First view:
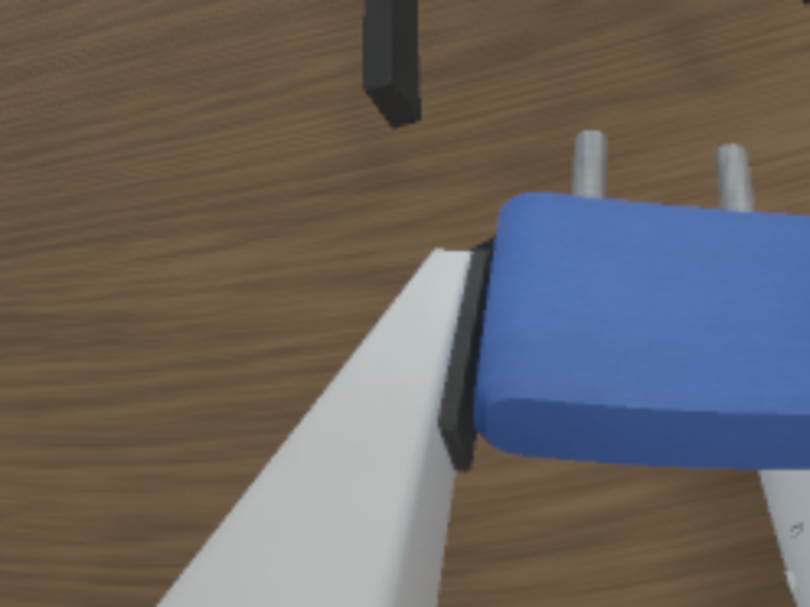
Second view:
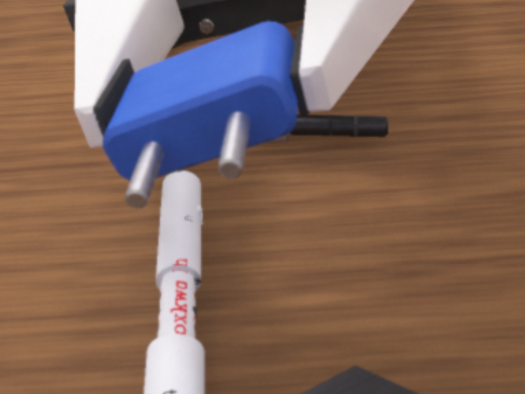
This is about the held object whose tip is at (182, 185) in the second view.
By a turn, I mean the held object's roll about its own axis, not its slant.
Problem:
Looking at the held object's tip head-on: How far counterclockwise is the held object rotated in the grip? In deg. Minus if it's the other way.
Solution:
10

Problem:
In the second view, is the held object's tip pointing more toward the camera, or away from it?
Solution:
toward

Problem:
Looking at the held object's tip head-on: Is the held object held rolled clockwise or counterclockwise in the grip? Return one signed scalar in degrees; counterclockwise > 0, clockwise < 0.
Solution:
10

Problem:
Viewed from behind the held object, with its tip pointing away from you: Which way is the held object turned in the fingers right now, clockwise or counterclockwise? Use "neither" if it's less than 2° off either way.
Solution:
clockwise

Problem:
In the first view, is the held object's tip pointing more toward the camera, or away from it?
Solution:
away

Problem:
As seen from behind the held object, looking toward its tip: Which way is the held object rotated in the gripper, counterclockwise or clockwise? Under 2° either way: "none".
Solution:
clockwise
